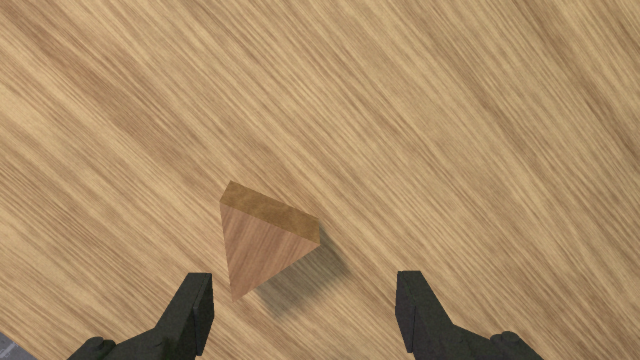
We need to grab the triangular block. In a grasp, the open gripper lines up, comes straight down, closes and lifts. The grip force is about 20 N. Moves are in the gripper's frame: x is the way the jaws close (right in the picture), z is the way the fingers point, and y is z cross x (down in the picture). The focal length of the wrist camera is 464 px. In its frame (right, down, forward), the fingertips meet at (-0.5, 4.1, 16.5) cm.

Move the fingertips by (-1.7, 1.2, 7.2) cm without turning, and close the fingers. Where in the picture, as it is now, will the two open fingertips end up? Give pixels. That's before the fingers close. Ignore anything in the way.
(208, 240) and (335, 240)

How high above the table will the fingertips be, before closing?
2.6 cm

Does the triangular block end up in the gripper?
Yes

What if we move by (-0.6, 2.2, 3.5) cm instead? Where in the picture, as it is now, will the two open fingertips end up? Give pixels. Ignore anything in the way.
(216, 297) and (363, 295)

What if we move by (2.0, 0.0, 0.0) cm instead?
(270, 294) and (451, 292)

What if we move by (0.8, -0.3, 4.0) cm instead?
(249, 238) and (397, 237)

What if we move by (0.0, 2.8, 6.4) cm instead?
(240, 276) and (369, 275)

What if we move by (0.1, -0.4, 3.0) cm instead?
(229, 247) and (386, 246)

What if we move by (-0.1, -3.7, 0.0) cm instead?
(202, 196) and (397, 195)

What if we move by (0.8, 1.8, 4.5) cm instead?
(251, 277) and (392, 276)

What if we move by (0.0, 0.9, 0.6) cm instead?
(217, 307) and (391, 306)
